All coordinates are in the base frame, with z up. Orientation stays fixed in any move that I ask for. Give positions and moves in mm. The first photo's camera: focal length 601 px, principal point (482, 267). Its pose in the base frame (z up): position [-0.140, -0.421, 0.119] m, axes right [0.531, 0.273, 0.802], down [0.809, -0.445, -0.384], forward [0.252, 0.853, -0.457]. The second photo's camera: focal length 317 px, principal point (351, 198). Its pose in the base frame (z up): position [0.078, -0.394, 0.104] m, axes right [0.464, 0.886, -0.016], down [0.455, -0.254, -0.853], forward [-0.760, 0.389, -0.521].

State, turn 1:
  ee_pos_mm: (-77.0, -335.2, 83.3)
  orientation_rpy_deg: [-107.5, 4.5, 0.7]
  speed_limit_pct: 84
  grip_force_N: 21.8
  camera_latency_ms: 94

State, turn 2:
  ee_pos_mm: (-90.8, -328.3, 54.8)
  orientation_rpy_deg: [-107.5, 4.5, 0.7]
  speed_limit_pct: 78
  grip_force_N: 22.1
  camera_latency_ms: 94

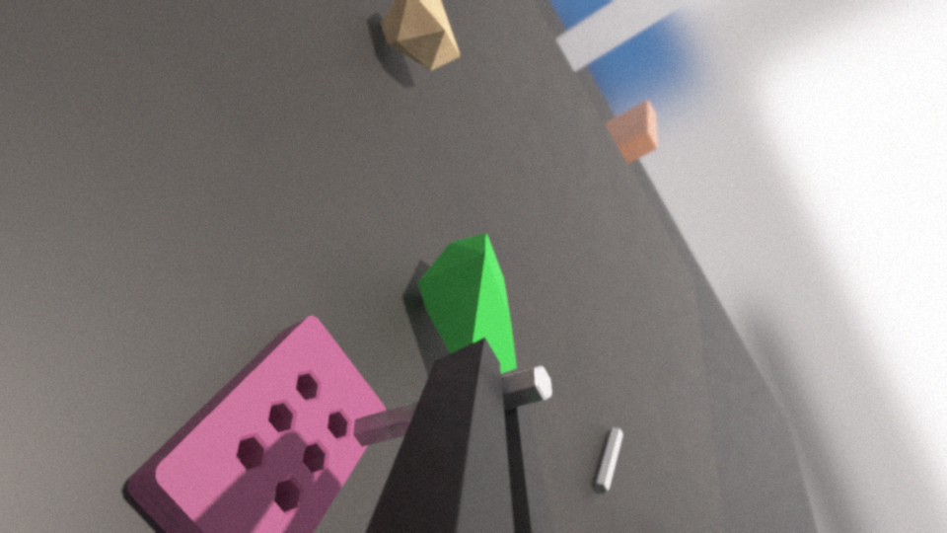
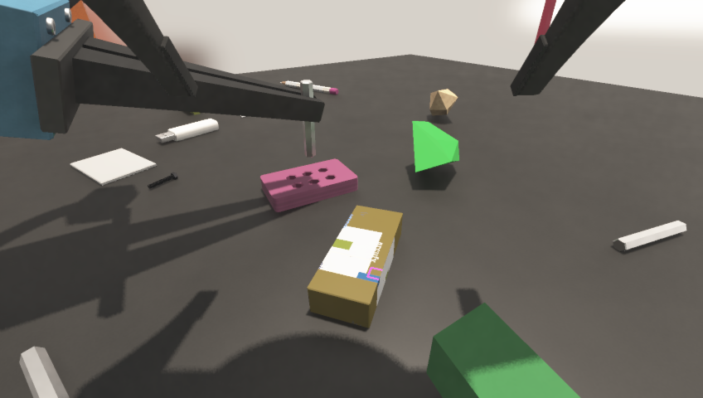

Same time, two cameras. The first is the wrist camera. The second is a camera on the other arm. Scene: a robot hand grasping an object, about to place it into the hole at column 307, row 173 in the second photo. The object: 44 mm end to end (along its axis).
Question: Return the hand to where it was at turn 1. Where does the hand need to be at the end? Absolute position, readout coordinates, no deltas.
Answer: (-77.0, -335.2, 83.3)

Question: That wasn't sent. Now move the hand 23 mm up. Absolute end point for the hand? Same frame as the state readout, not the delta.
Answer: (-90.8, -328.3, 77.8)
